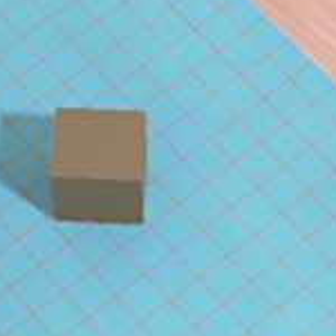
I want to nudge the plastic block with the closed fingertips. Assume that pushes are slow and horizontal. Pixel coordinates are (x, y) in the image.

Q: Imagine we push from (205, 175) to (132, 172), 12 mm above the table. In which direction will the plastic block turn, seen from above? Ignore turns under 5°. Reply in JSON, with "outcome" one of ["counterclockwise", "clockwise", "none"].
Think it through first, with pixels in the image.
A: In the image, it goes mostly left.
The center of mass is at (100, 167).
The push's line passes through the center of mass.
Pushing left, through the center of mass, slides it with almost no turn.
Answer: {"outcome": "none"}
